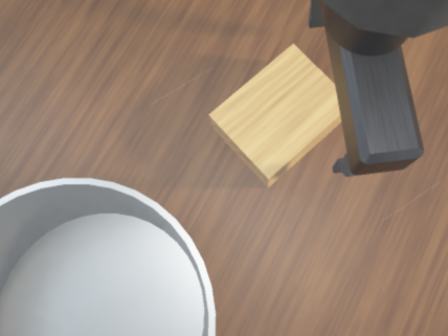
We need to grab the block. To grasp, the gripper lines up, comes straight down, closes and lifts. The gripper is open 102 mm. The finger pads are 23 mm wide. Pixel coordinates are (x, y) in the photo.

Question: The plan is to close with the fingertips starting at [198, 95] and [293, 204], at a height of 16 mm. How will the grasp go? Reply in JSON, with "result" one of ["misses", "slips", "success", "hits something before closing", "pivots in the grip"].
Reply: {"result": "success"}
